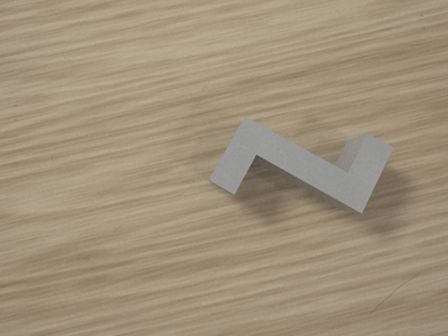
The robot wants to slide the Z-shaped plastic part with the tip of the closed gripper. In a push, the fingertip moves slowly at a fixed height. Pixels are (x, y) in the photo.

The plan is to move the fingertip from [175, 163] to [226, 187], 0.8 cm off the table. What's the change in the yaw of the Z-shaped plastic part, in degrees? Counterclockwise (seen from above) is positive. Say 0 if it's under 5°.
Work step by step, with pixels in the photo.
In the photo, it goes mostly right.
The center of mass is at [295, 165].
The push's line passes below the center of mass.
Pushing right, below the center of mass, turns it counterclockwise.
Answer: 9
